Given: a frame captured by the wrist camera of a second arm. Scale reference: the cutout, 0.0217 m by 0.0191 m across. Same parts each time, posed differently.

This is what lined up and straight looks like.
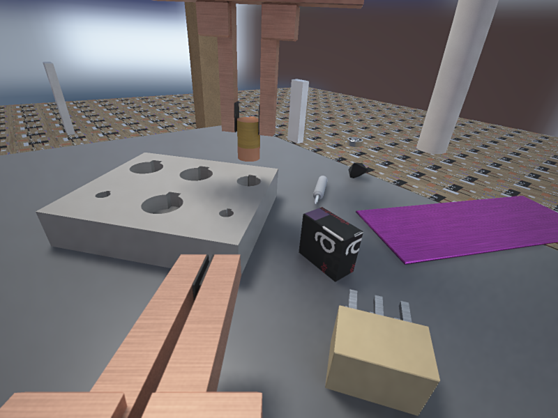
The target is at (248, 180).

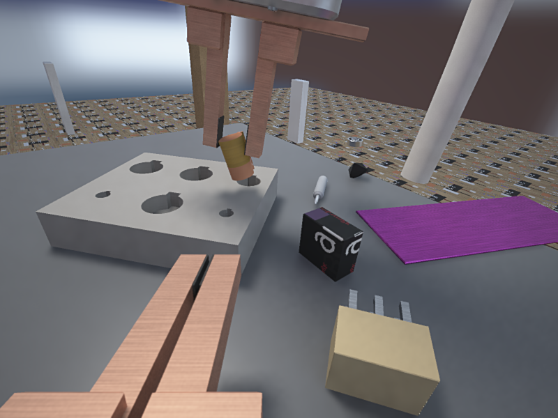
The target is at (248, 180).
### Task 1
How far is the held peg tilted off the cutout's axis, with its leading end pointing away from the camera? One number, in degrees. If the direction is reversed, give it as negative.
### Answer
-2

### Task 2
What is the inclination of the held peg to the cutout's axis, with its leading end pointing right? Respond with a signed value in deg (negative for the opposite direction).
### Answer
17

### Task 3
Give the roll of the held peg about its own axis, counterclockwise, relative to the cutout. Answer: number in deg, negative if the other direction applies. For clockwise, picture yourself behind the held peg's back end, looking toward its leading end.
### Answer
-25

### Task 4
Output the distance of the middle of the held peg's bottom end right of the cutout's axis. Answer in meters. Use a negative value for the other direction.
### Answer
-0.0045

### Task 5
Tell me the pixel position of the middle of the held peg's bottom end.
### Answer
(242, 175)

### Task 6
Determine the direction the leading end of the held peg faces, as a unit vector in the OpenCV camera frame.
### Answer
[0.24, 0.83, 0.50]

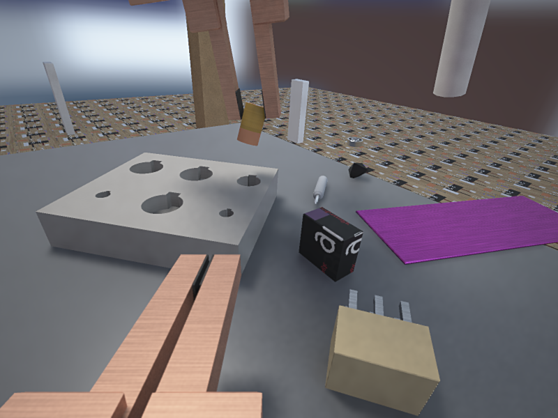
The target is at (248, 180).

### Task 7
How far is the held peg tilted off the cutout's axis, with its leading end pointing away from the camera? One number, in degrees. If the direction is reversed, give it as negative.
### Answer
-10

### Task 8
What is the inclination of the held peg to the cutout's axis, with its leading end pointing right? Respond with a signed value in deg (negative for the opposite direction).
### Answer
-15

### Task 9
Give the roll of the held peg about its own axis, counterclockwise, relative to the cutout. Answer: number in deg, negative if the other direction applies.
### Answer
10

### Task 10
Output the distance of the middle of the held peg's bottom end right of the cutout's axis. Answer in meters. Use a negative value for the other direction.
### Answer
-0.0011

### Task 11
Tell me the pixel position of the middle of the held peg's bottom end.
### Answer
(247, 142)

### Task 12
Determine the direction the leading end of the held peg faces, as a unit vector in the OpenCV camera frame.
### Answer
[-0.29, 0.90, 0.33]

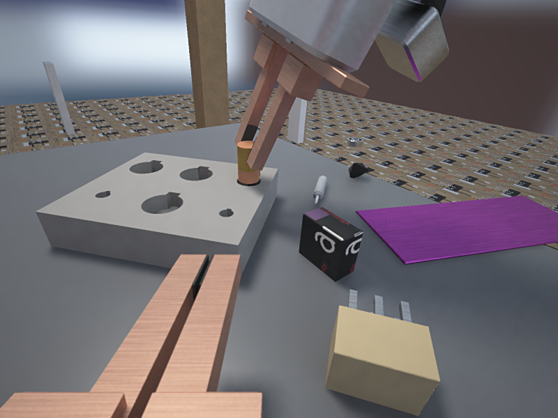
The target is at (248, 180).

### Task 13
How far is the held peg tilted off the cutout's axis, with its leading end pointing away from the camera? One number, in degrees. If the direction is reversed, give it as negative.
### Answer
2

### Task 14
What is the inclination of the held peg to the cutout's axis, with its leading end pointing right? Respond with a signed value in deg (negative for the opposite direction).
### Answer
1

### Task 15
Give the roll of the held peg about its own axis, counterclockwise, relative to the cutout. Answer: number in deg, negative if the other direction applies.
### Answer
-29

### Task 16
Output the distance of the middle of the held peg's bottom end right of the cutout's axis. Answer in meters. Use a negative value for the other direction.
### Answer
-0.0001

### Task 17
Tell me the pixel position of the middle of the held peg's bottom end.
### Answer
(248, 179)

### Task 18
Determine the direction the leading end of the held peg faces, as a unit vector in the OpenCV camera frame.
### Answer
[-0.04, 0.84, 0.55]

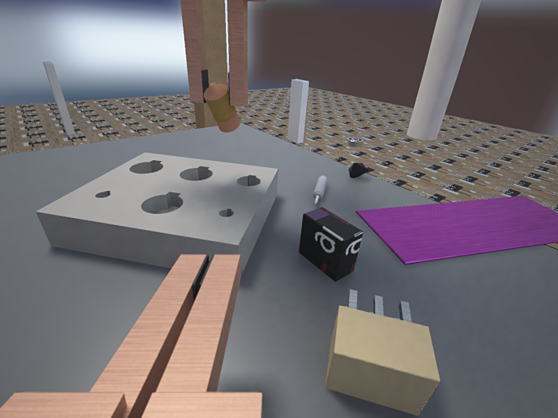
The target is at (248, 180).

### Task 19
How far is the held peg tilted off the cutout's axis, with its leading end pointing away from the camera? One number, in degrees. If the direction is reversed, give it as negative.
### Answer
27

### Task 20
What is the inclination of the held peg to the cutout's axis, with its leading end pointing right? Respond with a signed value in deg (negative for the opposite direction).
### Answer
17

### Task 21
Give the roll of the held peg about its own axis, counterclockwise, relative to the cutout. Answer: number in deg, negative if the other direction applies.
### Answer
28

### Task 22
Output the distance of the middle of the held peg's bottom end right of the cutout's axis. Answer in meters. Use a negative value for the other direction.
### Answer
-0.0141

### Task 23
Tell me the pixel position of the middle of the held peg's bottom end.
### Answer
(229, 124)

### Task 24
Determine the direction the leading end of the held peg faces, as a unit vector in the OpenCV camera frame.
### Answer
[0.20, 0.50, 0.84]

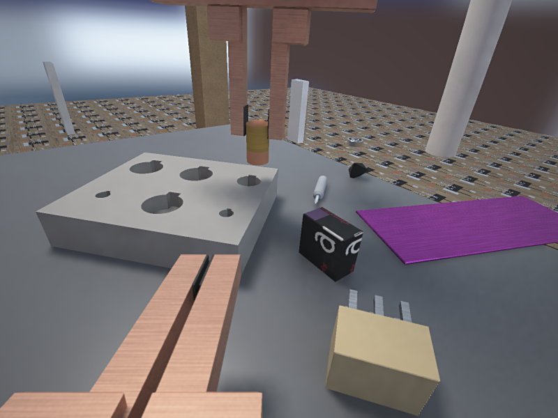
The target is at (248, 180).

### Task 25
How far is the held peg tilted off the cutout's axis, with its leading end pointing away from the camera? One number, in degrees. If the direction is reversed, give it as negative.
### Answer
2

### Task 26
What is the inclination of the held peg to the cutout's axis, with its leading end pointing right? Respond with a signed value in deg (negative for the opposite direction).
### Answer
1

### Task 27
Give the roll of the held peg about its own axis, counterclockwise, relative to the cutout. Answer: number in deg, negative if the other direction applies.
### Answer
-1

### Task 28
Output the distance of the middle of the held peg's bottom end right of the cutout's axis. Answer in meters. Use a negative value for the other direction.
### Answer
0.0069

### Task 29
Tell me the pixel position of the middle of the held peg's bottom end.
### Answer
(257, 160)

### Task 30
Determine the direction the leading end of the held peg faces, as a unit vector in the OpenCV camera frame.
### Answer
[-0.04, 0.83, 0.55]

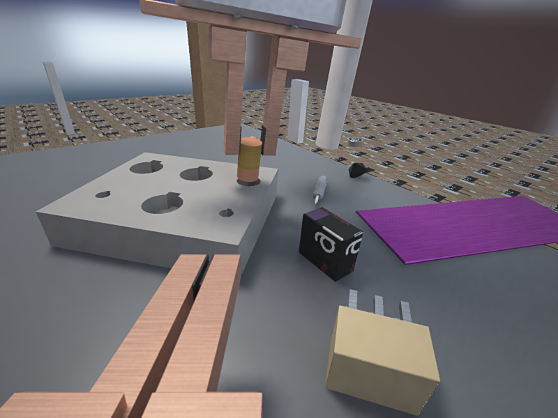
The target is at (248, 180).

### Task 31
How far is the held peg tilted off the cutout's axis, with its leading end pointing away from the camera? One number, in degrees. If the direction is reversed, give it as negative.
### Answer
4

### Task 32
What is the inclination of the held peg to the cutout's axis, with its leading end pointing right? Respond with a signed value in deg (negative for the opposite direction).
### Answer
-4

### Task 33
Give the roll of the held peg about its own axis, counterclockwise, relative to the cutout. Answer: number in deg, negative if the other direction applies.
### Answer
5

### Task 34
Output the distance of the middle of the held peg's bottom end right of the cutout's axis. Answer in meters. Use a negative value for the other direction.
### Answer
-0.0009

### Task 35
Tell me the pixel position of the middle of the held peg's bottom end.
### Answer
(247, 176)

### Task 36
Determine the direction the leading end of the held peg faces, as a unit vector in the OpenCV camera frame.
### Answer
[-0.13, 0.82, 0.56]
